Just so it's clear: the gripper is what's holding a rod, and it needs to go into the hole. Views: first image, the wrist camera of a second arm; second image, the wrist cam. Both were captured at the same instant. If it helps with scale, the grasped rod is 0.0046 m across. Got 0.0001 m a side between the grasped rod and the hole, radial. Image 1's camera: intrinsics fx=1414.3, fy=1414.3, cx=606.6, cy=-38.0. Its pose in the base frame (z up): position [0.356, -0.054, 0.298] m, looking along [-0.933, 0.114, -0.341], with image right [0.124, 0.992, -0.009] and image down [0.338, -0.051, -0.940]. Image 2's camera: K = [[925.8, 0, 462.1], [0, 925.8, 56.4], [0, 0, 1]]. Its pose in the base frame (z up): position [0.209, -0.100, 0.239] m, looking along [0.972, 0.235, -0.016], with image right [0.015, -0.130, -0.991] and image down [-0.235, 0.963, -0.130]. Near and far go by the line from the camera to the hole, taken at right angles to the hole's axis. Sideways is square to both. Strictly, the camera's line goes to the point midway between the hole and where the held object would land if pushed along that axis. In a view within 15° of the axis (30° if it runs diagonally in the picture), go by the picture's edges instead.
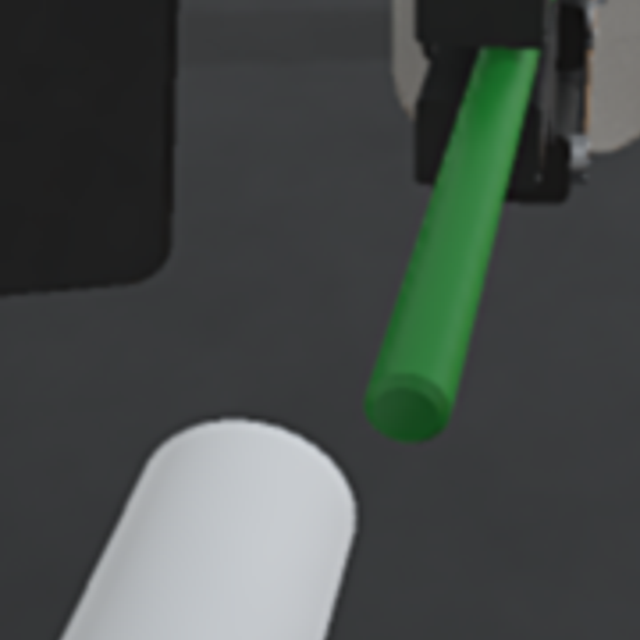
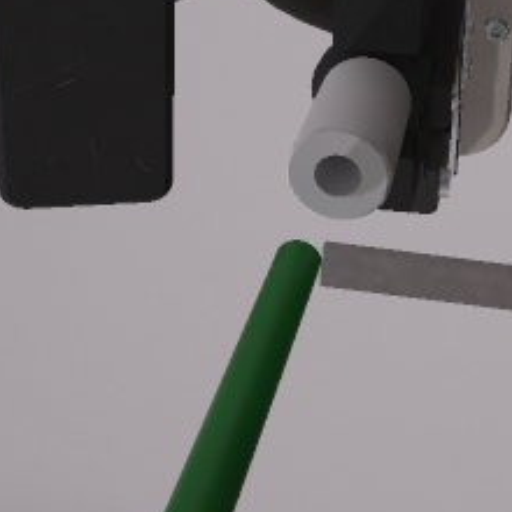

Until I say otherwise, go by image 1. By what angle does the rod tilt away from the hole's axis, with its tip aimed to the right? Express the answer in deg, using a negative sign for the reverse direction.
-1
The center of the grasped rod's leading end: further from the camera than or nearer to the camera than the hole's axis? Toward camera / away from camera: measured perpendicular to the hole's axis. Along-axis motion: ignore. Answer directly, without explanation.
Nearer
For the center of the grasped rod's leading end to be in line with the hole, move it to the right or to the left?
Left
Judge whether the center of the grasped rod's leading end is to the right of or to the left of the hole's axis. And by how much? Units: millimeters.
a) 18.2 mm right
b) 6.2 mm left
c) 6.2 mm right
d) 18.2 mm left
c
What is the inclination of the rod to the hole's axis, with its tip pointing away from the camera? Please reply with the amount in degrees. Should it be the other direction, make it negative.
1
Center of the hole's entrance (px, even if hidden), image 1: [249, 503]
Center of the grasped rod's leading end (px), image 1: [405, 415]
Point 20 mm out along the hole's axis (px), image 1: [335, 277]
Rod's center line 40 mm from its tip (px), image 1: [504, 71]
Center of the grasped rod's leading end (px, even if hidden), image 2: [300, 256]
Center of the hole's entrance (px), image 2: [337, 176]
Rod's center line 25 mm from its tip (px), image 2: [221, 456]
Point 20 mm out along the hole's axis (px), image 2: [292, 301]
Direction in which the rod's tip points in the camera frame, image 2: [0.08, -0.40, 0.91]
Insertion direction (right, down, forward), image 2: [0.06, -0.38, 0.92]
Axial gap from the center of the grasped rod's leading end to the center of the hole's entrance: 3.8 mm
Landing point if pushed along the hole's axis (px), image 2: [308, 234]
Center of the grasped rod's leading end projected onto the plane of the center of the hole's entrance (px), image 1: [392, 465]
